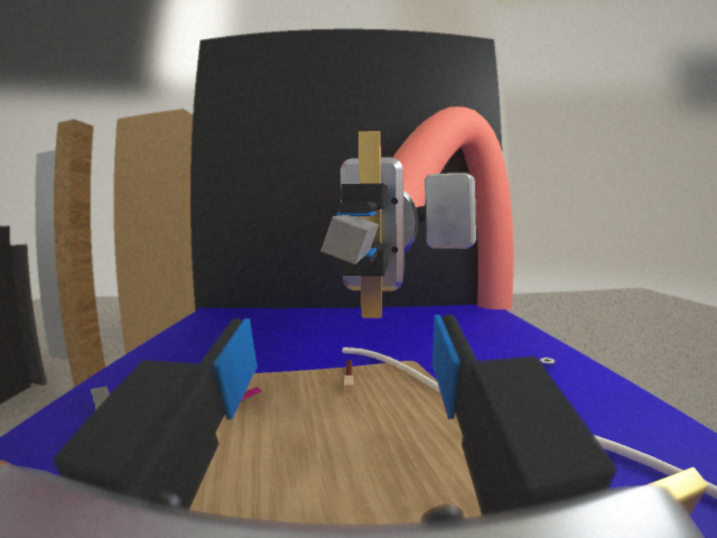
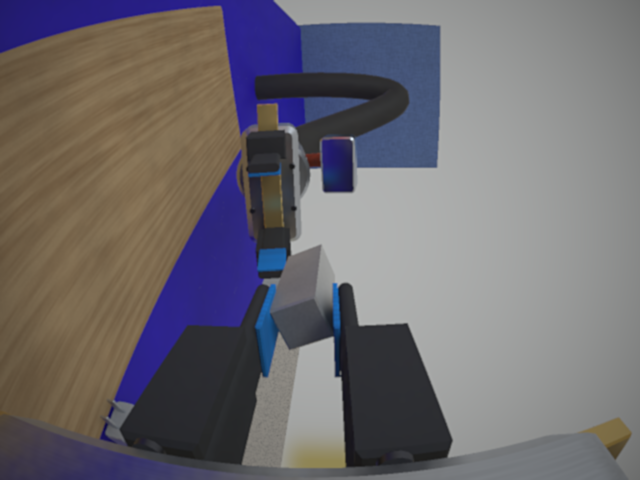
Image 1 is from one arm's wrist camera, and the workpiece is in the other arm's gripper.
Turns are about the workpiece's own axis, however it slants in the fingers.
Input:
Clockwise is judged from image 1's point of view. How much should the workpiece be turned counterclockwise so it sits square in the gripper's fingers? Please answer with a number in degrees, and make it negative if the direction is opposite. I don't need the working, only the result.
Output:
+20
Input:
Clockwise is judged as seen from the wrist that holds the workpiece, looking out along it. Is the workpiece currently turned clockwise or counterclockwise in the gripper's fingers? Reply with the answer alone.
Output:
counterclockwise
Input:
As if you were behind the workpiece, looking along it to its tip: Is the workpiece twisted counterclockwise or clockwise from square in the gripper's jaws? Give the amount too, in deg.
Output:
20 degrees counterclockwise
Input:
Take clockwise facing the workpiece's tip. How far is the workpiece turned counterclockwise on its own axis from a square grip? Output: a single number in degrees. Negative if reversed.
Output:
-20
